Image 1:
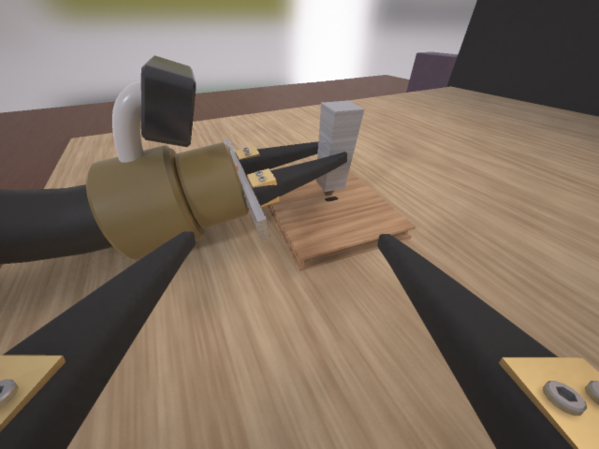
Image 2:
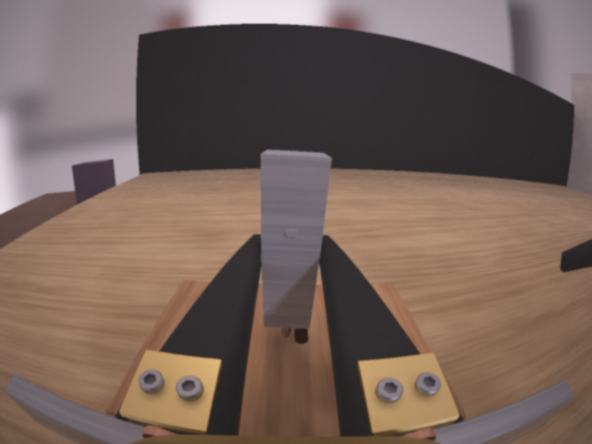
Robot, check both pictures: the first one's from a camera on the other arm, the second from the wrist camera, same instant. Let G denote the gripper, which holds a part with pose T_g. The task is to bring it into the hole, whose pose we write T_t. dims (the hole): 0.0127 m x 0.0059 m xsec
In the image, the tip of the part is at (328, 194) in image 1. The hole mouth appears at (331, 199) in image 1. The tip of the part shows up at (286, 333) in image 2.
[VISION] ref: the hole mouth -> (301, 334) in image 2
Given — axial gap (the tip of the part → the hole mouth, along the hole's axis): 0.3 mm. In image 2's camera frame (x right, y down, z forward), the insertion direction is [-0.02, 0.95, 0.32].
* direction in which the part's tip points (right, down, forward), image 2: [-0.06, 0.95, 0.30]
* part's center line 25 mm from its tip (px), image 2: (288, 287)
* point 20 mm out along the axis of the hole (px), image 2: (302, 299)
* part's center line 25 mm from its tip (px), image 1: (332, 171)
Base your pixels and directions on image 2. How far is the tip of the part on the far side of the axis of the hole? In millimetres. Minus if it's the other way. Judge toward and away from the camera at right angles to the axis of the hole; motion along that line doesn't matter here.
0.3
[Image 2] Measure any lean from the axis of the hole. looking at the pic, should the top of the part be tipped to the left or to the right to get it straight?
left
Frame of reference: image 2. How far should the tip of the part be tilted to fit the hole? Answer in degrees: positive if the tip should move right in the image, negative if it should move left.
+2°
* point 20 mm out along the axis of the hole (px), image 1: (333, 180)
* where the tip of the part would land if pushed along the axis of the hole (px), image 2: (286, 333)
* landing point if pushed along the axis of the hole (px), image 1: (328, 195)
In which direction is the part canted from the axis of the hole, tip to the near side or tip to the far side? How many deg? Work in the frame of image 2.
1° to the near side
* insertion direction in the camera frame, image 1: [0.00, 0.78, 0.63]
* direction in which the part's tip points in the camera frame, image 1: [-0.03, 0.76, 0.65]
